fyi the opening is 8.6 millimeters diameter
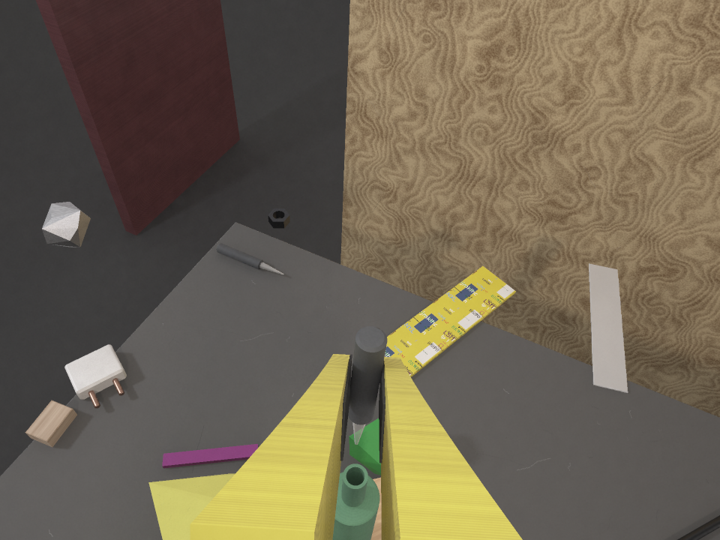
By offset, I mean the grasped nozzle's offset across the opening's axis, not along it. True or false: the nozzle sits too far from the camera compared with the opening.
False
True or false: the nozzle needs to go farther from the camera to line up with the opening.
True
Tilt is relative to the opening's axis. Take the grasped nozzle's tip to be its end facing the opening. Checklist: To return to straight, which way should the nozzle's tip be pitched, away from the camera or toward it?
The tip should be pitched 2° away from the camera.
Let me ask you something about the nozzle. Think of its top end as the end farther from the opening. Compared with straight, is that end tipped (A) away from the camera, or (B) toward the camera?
A
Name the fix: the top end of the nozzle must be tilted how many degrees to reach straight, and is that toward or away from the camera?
2 degrees toward the camera
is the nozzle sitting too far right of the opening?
no
